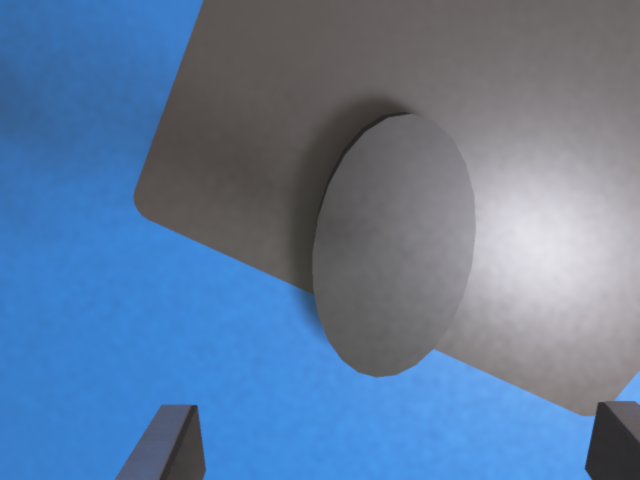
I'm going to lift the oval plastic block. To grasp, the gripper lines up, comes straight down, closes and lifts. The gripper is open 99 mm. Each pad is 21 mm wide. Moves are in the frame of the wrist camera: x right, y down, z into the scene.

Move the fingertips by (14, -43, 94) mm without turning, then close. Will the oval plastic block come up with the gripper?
Yes
